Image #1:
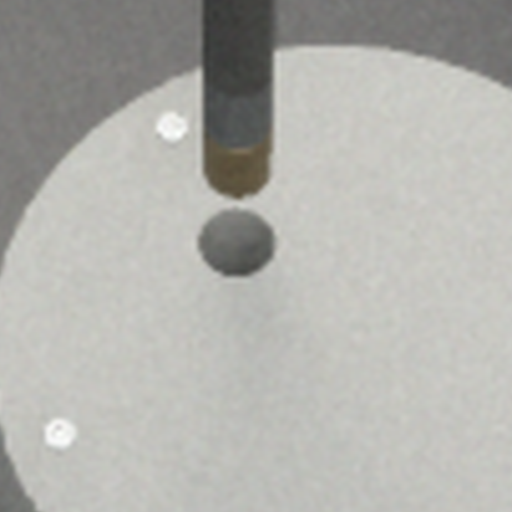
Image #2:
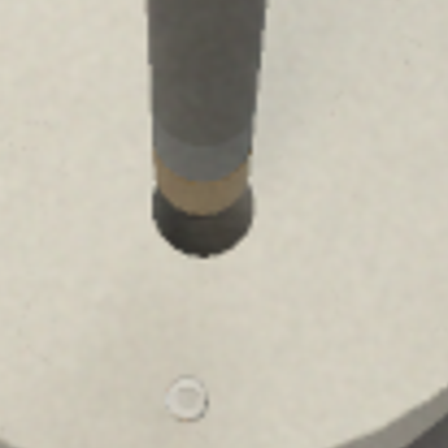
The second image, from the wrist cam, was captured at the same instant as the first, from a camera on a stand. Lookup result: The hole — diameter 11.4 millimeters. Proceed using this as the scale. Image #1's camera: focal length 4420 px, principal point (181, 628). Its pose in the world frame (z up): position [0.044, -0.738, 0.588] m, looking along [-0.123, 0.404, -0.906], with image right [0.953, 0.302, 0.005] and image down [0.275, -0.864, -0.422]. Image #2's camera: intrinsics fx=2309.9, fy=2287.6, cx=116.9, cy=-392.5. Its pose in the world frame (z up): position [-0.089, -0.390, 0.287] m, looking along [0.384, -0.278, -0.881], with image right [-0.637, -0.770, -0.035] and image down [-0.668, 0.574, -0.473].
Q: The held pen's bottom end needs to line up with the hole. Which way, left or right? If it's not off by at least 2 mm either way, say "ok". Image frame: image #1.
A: ok
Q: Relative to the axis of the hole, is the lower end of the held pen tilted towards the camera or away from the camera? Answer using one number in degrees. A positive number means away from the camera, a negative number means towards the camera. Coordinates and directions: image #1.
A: 0
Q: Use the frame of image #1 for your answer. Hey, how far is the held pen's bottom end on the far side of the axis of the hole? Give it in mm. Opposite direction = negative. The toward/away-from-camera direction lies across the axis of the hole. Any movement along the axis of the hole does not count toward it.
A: 0.6
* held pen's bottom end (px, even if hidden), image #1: (237, 171)
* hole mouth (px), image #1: (237, 242)
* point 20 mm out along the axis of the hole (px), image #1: (239, 170)
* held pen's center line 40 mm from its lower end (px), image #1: (238, 15)
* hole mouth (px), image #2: (202, 205)
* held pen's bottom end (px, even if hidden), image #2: (201, 169)
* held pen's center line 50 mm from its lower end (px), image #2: (205, 19)
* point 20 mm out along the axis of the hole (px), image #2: (202, 158)
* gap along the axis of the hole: 18.6 mm
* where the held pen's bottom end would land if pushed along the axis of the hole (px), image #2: (201, 212)
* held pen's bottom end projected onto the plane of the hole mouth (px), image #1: (235, 238)
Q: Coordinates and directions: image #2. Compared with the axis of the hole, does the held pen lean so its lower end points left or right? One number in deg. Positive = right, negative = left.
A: -1
